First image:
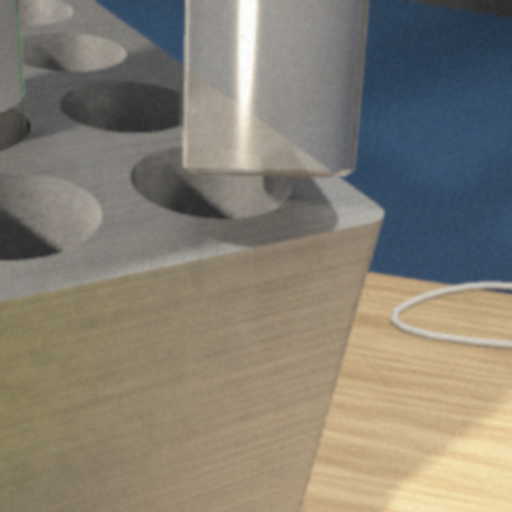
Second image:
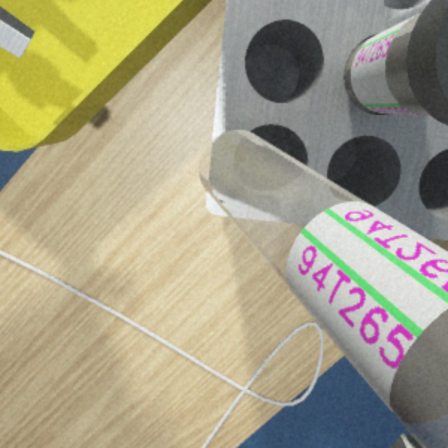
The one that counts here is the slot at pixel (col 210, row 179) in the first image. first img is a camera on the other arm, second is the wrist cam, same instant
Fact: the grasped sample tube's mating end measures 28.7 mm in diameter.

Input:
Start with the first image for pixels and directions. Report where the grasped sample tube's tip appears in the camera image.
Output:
(267, 174)
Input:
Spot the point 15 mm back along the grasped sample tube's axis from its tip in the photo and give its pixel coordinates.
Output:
(272, 79)
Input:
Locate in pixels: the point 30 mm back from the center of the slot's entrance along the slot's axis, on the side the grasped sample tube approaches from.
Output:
(229, 6)
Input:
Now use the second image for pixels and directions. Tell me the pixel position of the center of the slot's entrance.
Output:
(270, 162)
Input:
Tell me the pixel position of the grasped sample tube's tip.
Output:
(233, 165)
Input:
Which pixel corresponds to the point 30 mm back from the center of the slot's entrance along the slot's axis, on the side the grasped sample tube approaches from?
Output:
(278, 174)
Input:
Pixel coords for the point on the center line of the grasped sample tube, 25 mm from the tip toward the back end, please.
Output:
(260, 189)
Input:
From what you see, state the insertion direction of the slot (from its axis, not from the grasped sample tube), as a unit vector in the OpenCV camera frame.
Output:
[-0.01, -0.25, 0.97]
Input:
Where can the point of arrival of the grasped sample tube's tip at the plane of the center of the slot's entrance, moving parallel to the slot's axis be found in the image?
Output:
(233, 163)
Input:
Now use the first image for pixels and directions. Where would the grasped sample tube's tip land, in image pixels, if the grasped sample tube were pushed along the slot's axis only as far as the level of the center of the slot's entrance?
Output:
(261, 213)
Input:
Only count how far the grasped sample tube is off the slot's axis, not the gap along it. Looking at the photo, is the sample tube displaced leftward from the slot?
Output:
No
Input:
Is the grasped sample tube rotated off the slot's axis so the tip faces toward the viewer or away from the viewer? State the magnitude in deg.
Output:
24° toward
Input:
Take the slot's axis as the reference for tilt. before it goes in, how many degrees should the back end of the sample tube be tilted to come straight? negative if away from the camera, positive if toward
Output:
+24°
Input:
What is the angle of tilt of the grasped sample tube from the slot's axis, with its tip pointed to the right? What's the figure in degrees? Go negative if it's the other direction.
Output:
+6
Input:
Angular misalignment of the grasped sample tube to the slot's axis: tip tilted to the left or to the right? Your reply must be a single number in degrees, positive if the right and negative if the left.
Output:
+6
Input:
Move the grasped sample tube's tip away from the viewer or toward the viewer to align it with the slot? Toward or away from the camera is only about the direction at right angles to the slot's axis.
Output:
away
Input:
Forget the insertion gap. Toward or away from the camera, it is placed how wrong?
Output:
Too much toward the camera
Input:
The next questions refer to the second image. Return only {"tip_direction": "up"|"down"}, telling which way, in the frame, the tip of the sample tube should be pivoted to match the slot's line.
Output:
{"tip_direction": "down"}
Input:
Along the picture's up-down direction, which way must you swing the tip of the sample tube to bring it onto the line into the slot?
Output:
Downward
